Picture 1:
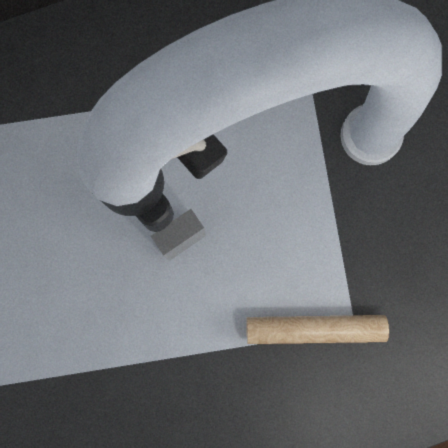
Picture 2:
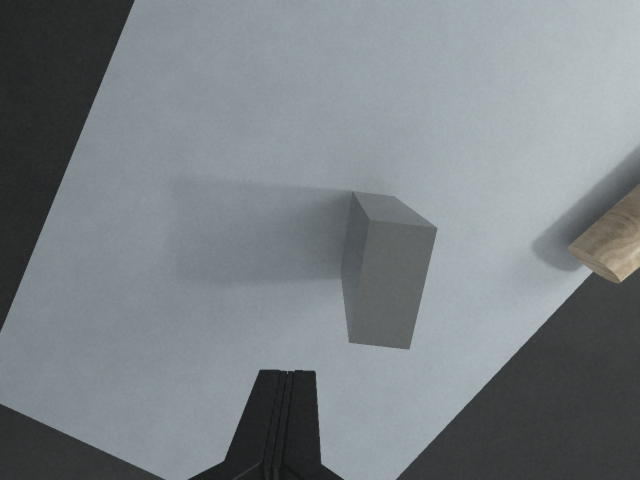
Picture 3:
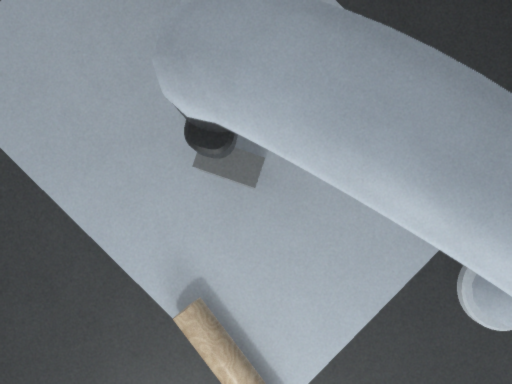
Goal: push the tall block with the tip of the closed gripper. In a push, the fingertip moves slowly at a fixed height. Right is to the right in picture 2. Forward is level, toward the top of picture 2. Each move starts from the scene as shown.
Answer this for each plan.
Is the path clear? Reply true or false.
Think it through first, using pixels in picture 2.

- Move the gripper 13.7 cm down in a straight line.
Path of the gripper's tip: (287, 400) to (309, 254)
Height above the table: 15.9 cm to 2.2 cm
After 10.4 cm, a finger hits the tall block at (352, 324).
Answer: false

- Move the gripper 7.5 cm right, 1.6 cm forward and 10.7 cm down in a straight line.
Path of the gripper's tip: (287, 400) to (430, 246)
Height above the table: 15.9 cm to 5.2 cm
After 7.8 cm, a finger hits the tall block at (398, 266).
Answer: false

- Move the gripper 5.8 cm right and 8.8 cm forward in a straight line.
Path of the gripper's tip: (287, 400) to (531, 85)
Height above the table: 15.9 cm to 15.9 cm
Nothing is in the way.
Answer: true
